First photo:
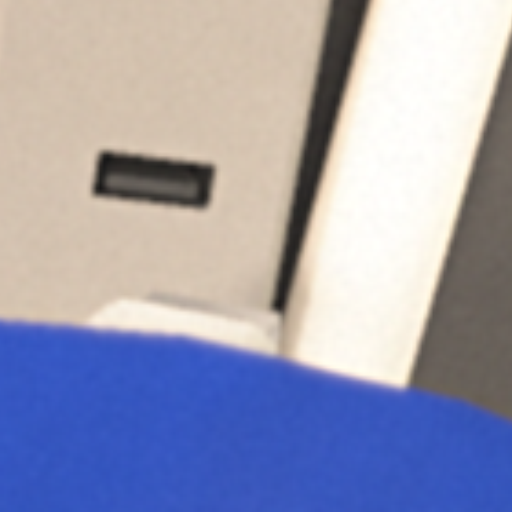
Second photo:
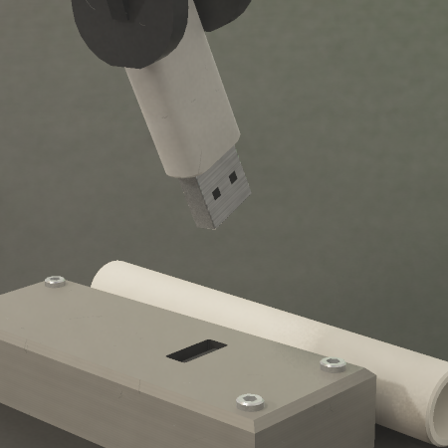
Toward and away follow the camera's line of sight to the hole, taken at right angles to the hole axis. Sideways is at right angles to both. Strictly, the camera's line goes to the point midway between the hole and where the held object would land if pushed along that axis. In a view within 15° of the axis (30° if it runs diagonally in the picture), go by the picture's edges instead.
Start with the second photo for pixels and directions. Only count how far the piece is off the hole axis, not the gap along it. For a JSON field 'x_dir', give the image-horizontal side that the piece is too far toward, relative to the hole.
right

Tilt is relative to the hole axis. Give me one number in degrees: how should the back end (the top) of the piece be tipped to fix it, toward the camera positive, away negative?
-15°

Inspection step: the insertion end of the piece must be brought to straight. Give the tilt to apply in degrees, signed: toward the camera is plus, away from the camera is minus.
15°

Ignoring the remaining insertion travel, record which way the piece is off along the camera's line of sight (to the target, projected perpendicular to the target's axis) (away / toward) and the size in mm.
Toward, 1.2 mm

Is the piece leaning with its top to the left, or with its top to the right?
Top to the left

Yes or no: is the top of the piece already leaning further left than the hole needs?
yes

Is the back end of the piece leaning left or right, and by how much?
Left, 18°
